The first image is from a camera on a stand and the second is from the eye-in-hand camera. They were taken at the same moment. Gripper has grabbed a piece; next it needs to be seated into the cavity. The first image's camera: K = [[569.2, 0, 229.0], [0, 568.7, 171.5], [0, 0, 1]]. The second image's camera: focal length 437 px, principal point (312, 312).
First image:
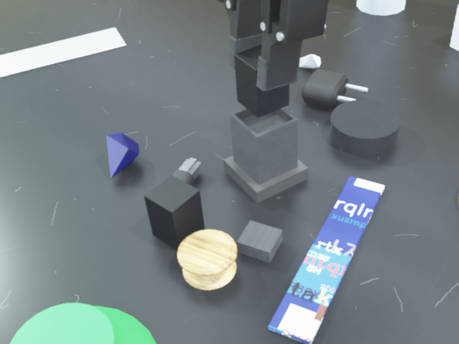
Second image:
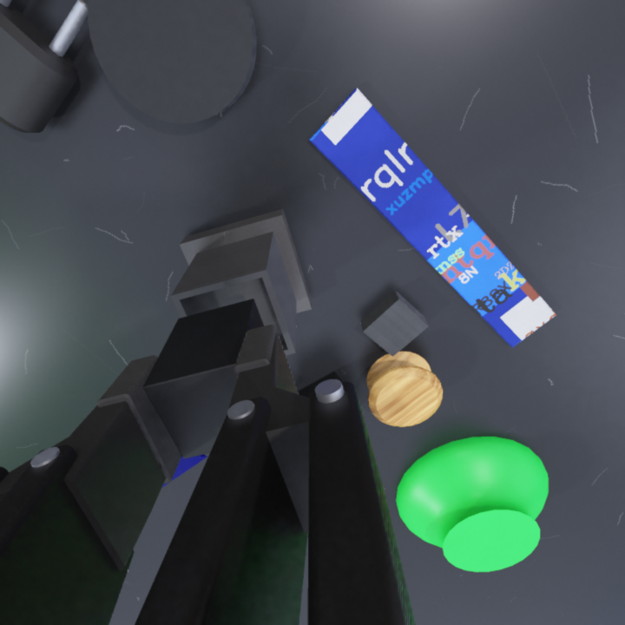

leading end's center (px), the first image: (262, 103)
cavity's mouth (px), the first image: (263, 116)
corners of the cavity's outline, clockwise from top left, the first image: (233, 114), (268, 99), (293, 118), (257, 134)
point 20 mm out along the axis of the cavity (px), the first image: (262, 90)
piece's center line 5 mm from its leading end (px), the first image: (262, 96)
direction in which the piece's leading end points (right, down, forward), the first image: [0.06, 0.76, 0.65]
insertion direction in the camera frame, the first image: [0.07, 0.76, 0.65]
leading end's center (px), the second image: (230, 340)
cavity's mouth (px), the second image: (235, 325)
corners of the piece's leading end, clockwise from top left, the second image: (178, 318), (253, 297), (278, 362), (208, 379)
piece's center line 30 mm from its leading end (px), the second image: (213, 403)
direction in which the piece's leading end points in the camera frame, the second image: [-0.03, -0.46, 0.89]
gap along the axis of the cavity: 10.0 mm
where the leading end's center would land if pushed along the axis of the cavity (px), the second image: (234, 325)
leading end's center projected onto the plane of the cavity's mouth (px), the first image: (263, 116)
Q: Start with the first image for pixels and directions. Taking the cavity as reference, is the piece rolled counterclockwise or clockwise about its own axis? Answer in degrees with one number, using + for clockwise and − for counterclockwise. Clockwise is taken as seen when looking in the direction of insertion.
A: 0
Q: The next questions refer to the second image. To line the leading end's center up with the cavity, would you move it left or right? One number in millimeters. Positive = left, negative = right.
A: -0.4
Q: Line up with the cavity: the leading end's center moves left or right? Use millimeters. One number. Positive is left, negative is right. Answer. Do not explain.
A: -0.4
